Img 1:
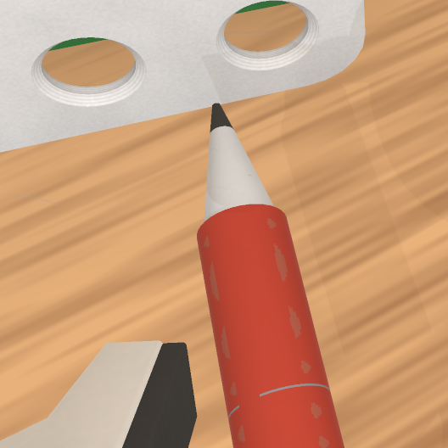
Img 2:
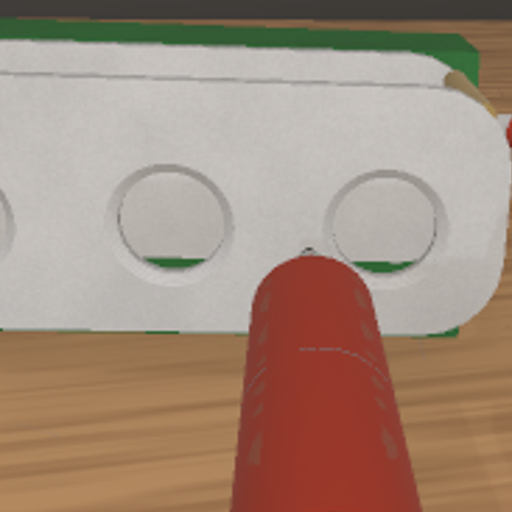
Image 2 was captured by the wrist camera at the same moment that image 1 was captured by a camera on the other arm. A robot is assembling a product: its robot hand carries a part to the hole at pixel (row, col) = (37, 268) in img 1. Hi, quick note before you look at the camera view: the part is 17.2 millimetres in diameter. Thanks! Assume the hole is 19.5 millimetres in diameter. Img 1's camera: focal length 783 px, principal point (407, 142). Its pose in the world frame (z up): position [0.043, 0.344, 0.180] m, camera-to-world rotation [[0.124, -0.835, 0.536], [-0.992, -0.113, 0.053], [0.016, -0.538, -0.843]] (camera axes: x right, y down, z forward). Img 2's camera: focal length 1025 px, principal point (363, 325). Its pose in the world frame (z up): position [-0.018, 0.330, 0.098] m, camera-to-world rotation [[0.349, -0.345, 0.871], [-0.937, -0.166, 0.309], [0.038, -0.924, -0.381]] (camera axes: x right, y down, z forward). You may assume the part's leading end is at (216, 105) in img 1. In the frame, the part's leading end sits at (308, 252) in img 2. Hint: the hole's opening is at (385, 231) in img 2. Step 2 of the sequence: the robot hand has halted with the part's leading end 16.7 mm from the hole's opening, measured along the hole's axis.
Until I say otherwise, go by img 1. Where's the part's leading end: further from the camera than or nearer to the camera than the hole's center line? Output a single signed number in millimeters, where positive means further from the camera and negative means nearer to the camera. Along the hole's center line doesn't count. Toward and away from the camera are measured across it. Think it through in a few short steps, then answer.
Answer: Img 1: leading end at (216, 105), hole at (268, 37)
Img 2: leading end at (308, 252), hole at (385, 231)
Let g be the gap along the axis, d the offset away from img 1's camera, and s the offset to the right in img 1
s ≈ -14.3 mm
In img 1 it looks 11.6 mm out along the axis: 0.76 g + 0.65 d + 0.03 s = 11.6
In img 2 it looks 0.5 mm out along the axis: 0.3 g + 0.91 d + 0.27 s = 0.5
Solving: g = 16.3 mm, d = -0.6 mm
Answer: -0.6
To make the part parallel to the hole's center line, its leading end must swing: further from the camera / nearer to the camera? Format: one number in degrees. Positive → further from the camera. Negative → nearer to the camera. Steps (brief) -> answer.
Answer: If it were straight, the part would be seen about 53° from end-on
It's seen about 51° from end-on
Its tail end leans 53 - 51 = 2° nearer to the camera, so its leading end points further from the camera
Answer: -2
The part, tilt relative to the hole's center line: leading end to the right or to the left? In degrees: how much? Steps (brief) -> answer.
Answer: Leading end at (216, 105)
50 mm back along its center line: (261, 318)
If it were straight, that would be at (258, 324)
The difference has a component of 4.9 px to the right
At about 5.72 px/mm, that's 4.9 / 5.72 = 0.9 mm
Its tail end leans asin(0.9 / 50) = 1° that way, so its leading end points to the left
Answer: Left, 1°
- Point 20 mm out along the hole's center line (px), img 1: (285, 106)
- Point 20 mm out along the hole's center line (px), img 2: (393, 266)
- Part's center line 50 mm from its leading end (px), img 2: (316, 364)
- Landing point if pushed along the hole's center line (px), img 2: (308, 223)
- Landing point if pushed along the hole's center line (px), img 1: (204, 46)
